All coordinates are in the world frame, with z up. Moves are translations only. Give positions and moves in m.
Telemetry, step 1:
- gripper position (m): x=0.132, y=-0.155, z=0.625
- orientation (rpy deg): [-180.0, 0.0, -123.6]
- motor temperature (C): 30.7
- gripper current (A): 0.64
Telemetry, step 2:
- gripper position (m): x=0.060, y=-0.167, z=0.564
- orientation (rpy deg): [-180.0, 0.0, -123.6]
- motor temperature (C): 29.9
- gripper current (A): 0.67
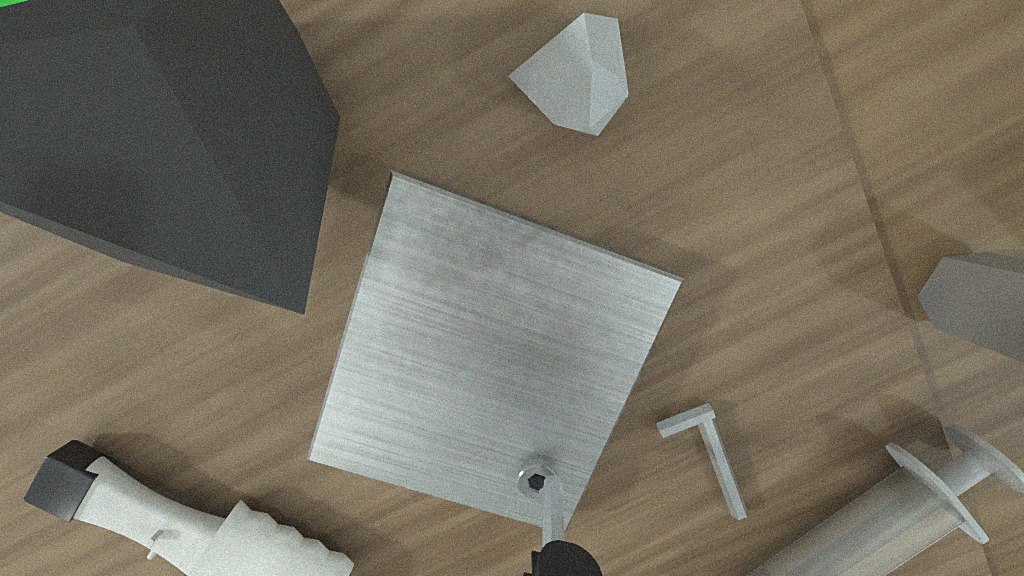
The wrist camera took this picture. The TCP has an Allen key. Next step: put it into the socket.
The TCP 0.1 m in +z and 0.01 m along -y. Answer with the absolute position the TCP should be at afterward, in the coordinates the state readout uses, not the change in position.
x=0.060, y=-0.177, z=0.664

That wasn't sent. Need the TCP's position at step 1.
x=0.132, y=-0.155, z=0.625
